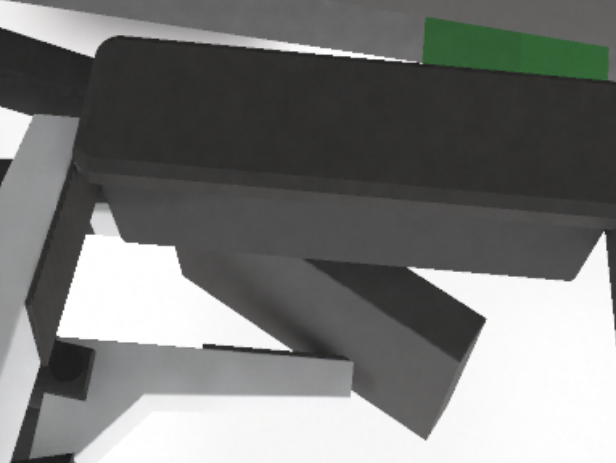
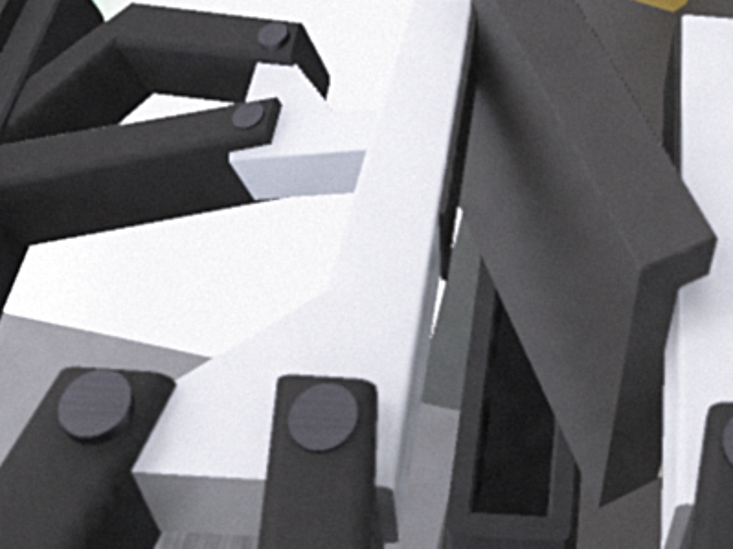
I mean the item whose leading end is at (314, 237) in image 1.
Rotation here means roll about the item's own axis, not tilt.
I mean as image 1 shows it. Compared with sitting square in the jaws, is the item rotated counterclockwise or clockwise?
Clockwise

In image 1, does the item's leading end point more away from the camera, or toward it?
Toward

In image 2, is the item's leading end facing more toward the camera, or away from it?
Away
